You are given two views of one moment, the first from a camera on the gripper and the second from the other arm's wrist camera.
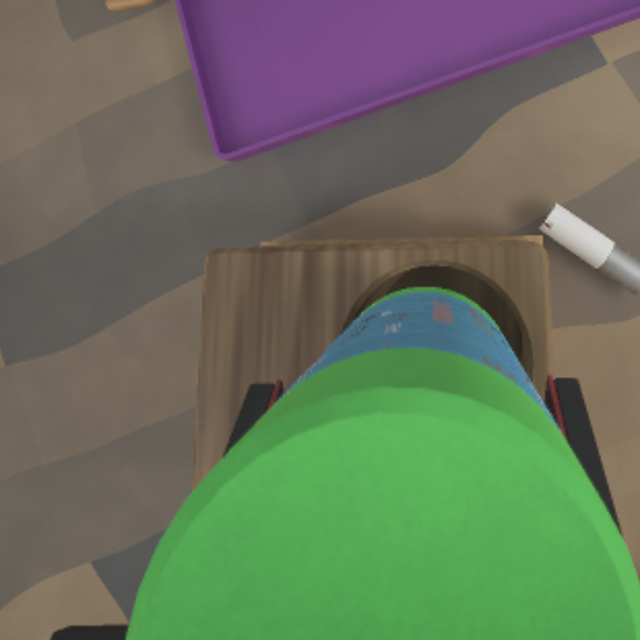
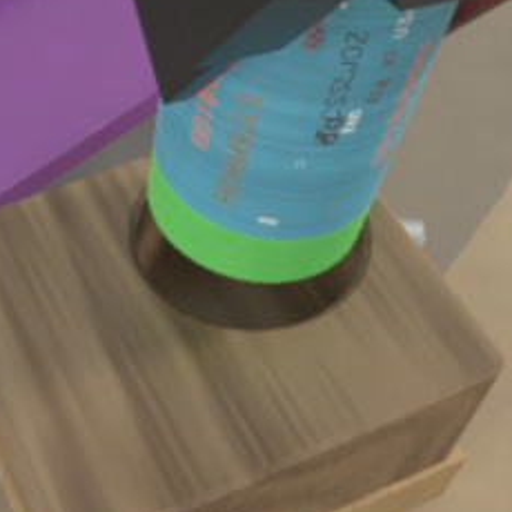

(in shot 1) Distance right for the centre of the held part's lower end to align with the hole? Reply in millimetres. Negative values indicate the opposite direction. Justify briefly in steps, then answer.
Leading end at (424, 377), hole at (433, 360)
Gap along the axis ≈ 13.1 mm
Pushed straight in, it lands at (429, 366)
Its miss has a component of 3.7 px left
Scale that way ≈ 3.07 px/mm
Offset = 3.7 / 3.07 = 1.2 mm
Final answer: 1.2
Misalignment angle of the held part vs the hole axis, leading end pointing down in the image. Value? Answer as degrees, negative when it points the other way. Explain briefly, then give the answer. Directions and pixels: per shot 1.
Leading end at (424, 377)
50 mm back along its center line: (416, 441)
If it were straight, that would be at (389, 438)
The difference has a component of 2.5 px down in the image
At about 5.18 px/mm, that's 2.5 / 5.18 = 0.5 mm
Its back end leans asin(0.5 / 50) = 1° that way, so its leading end points up in the image
Final answer: -1
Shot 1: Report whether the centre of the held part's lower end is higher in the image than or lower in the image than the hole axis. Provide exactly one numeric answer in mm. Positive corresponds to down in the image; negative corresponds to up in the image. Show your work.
Leading end at (424, 377), hole at (433, 360)
Gap along the axis ≈ 13.1 mm
Pushed straight in, it lands at (429, 366)
Its miss has a component of 6.3 px down in the image
Scale that way ≈ 3.26 px/mm
Offset = 6.3 / 3.26 = 1.9 mm
Final answer: 1.9
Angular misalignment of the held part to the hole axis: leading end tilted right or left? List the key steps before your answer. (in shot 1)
Leading end at (424, 377)
50 mm back along its center line: (416, 441)
If it were straight, that would be at (389, 438)
The difference has a component of 26.7 px right
At about 4.75 px/mm, that's 26.7 / 4.75 = 5.6 mm
Its back end leans asin(5.6 / 50) = 6° that way, so its leading end points left
Final answer: left
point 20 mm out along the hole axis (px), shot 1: (424, 376)
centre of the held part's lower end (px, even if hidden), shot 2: (253, 203)
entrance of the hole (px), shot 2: (249, 230)
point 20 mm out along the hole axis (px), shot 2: (256, 177)
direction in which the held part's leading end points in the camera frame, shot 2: [-0.11, 0.52, 0.85]
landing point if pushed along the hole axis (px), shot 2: (248, 237)
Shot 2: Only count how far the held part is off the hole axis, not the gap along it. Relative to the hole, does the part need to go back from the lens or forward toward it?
Back from the lens, 2.3 mm.
